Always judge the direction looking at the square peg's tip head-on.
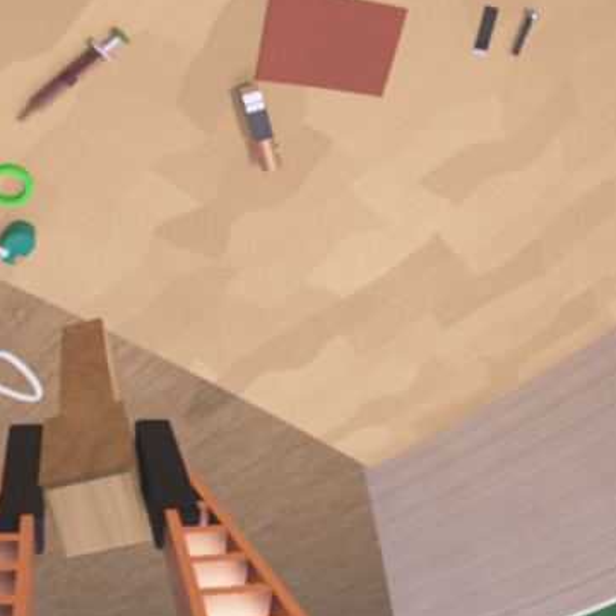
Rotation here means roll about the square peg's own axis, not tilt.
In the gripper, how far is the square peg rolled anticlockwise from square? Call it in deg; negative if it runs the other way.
-13

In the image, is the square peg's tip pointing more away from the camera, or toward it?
Away

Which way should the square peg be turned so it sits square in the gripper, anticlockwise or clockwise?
Anticlockwise
